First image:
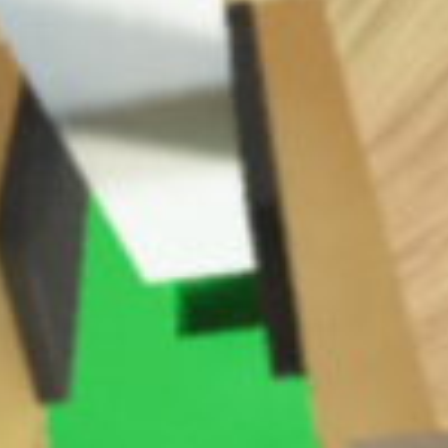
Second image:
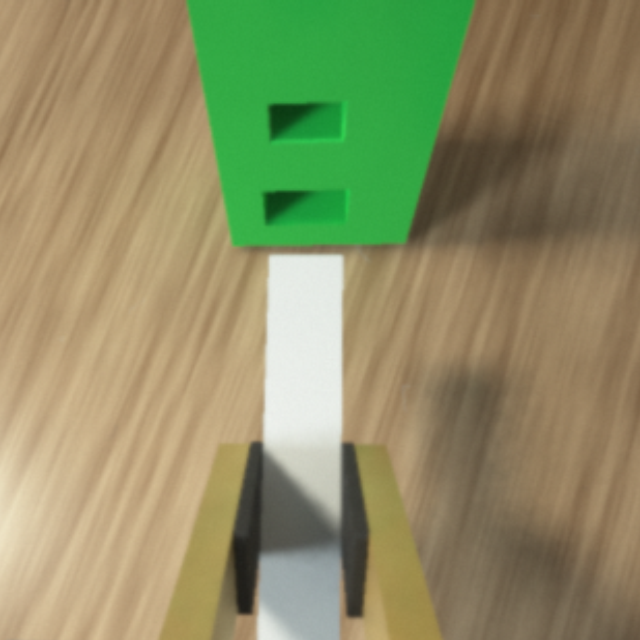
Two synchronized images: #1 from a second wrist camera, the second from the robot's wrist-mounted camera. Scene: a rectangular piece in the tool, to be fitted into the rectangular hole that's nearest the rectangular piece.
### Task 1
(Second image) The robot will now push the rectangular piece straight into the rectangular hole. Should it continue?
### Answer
Yes. It's lined up and straight, so guide it straight in.
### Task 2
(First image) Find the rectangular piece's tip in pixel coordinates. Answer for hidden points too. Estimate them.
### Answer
[202, 242]
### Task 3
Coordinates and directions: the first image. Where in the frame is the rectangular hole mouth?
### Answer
[224, 298]
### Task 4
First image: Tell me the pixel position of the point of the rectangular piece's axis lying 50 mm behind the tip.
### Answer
[137, 63]
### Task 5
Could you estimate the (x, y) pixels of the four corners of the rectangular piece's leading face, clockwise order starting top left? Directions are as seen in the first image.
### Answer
[145, 221], [252, 207], [260, 264], [151, 277]
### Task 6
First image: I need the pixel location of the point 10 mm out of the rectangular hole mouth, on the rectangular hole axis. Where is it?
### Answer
[218, 281]
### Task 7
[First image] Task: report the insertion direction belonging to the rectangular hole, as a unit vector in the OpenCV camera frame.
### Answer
[0.19, 0.32, 0.93]
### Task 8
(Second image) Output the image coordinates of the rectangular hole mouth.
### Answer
[306, 123]
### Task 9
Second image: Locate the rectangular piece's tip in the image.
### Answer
[305, 265]
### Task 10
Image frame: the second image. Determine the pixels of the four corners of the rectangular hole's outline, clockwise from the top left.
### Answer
[269, 105], [345, 103], [342, 140], [271, 142]
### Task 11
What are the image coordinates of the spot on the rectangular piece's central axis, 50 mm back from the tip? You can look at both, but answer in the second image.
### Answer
[300, 540]
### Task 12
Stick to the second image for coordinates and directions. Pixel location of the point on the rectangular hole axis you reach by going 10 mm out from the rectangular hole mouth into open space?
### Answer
[306, 170]
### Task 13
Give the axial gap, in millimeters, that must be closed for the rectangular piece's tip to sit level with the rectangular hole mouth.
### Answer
29.5 mm
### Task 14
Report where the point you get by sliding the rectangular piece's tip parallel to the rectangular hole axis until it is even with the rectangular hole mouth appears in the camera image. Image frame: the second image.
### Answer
[307, 123]
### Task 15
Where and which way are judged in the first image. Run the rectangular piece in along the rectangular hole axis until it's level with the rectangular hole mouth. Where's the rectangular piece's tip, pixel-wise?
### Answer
[223, 299]
